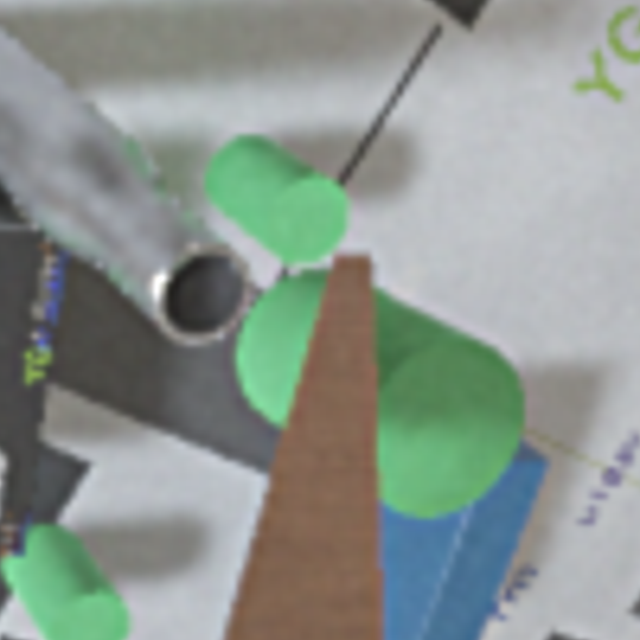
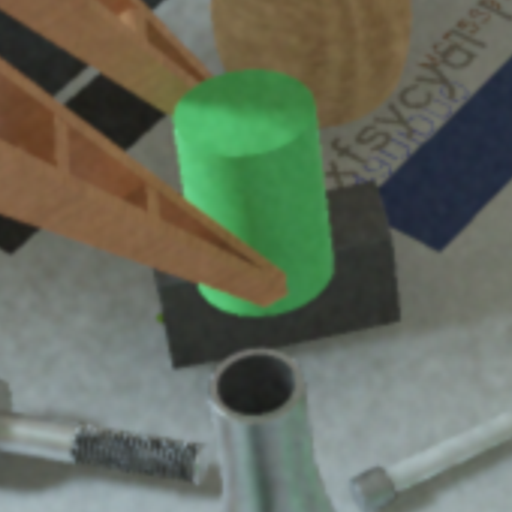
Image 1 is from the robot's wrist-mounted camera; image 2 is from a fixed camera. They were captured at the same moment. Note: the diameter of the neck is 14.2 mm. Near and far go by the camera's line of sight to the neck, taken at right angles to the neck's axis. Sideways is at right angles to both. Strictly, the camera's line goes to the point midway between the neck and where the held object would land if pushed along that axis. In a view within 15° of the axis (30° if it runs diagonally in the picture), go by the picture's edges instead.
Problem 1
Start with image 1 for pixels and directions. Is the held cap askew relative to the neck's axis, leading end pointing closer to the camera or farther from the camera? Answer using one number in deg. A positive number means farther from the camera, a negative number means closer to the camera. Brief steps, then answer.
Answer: If it were straight, the held cap would be seen about 40° from end-on
It's seen about 34° from end-on
Its tail end leans 40 - 34 = 6° closer to the camera, so its leading end points farther from the camera
Final answer: +6
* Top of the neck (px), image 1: x=204, y=295
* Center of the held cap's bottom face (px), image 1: x=311, y=346
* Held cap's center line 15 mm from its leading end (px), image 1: x=377, y=387
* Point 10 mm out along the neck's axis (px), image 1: x=239, y=327
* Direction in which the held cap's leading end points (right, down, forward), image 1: [-0.54, -0.13, 0.83]
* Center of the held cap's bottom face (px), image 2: x=265, y=271
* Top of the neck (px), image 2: x=256, y=384
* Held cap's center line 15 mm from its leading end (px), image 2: x=254, y=189
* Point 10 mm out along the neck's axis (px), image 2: x=249, y=340
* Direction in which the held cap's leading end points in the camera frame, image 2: [0.05, 0.81, 0.58]
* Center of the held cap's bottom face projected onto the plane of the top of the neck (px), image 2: x=280, y=371
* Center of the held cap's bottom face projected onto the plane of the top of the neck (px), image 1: x=228, y=273
